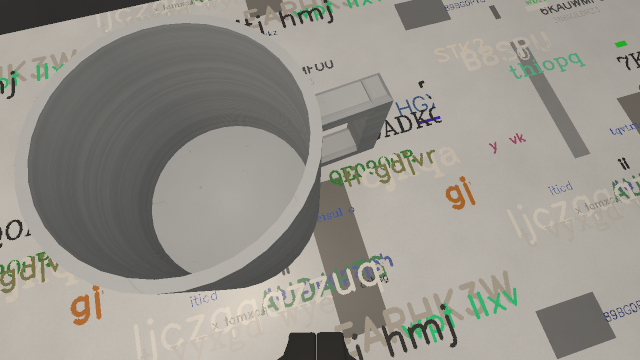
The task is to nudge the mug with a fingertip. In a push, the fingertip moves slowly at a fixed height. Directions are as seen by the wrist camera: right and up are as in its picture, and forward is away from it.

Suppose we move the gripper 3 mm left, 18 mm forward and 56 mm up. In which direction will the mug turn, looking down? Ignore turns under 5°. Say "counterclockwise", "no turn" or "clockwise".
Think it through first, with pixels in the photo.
The push goes from (316, 356) to (310, 214).
In the photo, it goes mostly up.
The center of mass is at (230, 177). Projected to the push's height, it's at (241, 190).
The push's line passes right of the center of mass.
Pushing up, right of the center of mass, turns it counterclockwise.
Answer: counterclockwise

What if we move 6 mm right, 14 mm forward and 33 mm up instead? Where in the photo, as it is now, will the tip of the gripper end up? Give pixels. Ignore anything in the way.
(330, 267)

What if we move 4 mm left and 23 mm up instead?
(306, 299)
